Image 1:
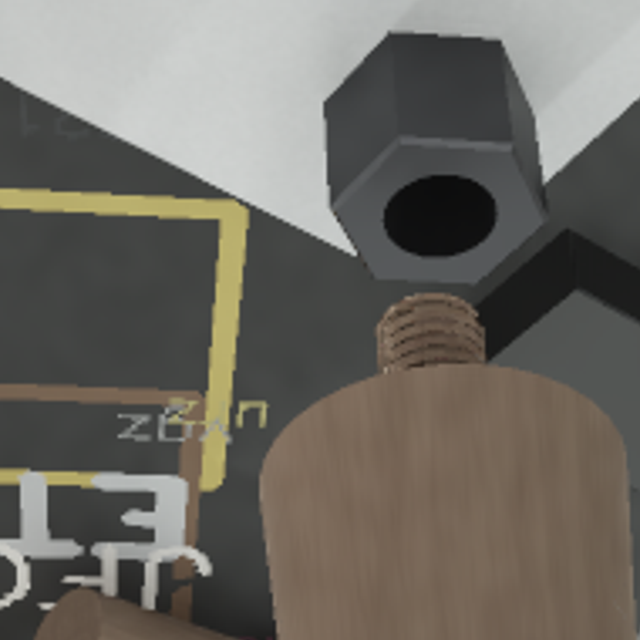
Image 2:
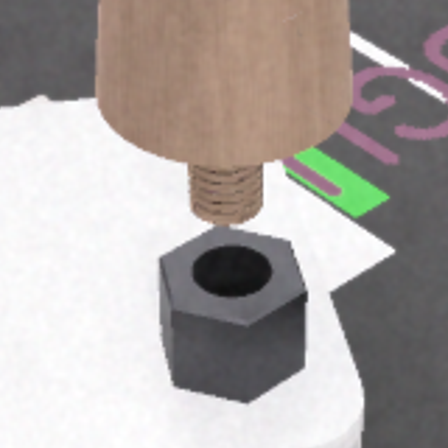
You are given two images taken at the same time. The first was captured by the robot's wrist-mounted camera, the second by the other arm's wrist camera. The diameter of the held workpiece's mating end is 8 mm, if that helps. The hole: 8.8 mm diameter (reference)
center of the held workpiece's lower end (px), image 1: (429, 327)
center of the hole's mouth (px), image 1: (440, 217)
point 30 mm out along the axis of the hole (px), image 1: (471, 535)
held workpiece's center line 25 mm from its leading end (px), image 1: (454, 610)
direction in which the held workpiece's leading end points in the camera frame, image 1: [-0.04, -0.83, 0.55]
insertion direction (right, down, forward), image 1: [-0.04, -0.83, 0.55]
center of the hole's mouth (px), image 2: (232, 271)
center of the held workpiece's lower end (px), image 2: (226, 204)
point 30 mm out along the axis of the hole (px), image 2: (230, 39)
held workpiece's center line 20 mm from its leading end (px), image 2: (224, 43)
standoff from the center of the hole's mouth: 10.6 mm
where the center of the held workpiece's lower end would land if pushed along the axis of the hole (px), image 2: (226, 280)
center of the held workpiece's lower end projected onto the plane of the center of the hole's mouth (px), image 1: (419, 224)
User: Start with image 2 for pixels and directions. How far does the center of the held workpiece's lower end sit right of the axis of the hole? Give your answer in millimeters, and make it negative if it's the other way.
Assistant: -0.6
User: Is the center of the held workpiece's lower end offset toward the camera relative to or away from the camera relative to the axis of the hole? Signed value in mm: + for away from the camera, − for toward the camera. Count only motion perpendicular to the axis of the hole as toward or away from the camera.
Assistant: -1.6
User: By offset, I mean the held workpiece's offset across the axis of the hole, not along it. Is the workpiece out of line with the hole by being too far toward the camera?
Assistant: Yes
